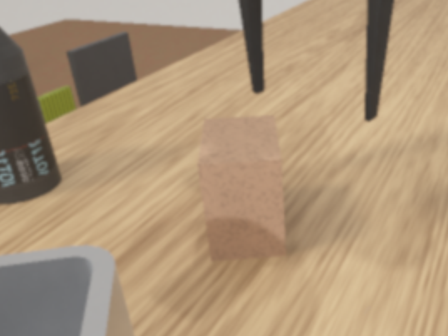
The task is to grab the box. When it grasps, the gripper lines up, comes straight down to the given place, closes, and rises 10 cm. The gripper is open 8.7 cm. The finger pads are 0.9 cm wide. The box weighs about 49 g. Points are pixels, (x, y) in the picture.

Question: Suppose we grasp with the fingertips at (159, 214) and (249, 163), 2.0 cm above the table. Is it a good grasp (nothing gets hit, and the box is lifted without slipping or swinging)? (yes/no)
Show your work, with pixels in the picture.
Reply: Way in: clear.
The fingers overlap it by 4.4 cm from their tips.
They meet a corner or a slope.
That's too steep for friction to hold.
Answer: no
